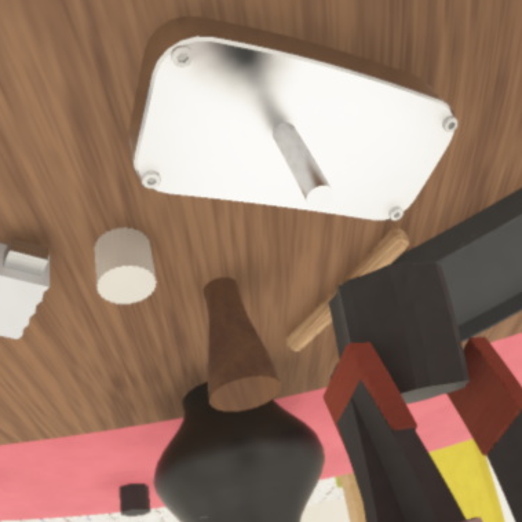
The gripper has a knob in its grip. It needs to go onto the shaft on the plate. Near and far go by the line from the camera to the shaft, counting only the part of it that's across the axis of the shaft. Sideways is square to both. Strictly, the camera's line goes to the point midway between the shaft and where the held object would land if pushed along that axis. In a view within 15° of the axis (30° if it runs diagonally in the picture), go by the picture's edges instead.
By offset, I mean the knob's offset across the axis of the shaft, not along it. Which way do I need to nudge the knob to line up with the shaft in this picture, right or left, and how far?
Left, 4.2 mm
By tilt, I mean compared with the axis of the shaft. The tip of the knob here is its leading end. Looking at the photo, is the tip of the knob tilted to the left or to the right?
To the right.
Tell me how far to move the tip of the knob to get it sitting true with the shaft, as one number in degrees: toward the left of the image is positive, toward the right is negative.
11°
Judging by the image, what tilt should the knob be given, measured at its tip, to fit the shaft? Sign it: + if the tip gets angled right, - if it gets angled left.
-11°
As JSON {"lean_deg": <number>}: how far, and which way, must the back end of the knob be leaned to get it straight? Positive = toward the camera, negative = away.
{"lean_deg": 13}
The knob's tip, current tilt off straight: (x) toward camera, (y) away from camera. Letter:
x
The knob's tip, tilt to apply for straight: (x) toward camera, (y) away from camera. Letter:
y
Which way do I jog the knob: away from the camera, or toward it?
toward
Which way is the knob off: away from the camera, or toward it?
away
